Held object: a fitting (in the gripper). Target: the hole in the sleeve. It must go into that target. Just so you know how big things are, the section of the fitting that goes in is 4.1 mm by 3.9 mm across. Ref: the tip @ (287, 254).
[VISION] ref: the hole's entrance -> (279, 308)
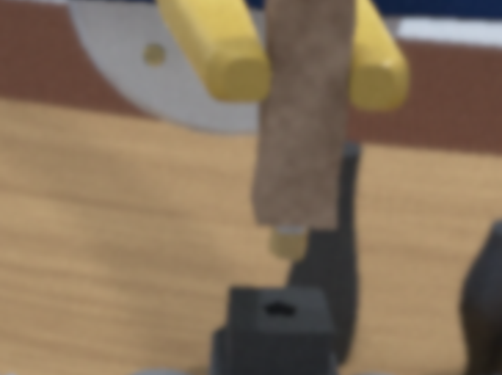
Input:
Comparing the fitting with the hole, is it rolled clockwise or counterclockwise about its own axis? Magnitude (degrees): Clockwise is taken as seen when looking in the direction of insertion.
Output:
Unclear from this view: somewhere between 14° clockwise and 21° counterclockwise. A closer look or another angle would help.
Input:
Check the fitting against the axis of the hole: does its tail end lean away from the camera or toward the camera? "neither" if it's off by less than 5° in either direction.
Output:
neither
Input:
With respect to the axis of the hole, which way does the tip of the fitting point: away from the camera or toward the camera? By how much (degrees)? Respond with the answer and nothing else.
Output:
toward, 1°
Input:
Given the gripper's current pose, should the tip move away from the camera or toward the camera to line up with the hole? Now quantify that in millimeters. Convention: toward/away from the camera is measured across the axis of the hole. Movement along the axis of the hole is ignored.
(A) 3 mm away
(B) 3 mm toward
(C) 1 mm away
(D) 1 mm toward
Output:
A
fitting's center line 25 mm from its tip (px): (307, 31)
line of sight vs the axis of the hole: 63°
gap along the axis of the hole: 8 mm
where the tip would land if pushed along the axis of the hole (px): (280, 319)
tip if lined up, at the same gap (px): (286, 244)
